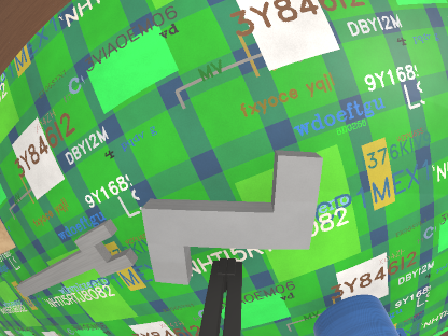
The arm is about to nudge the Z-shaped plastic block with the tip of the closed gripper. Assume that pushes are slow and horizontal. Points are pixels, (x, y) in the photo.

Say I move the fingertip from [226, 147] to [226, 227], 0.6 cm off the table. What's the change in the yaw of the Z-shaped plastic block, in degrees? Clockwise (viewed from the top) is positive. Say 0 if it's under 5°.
0
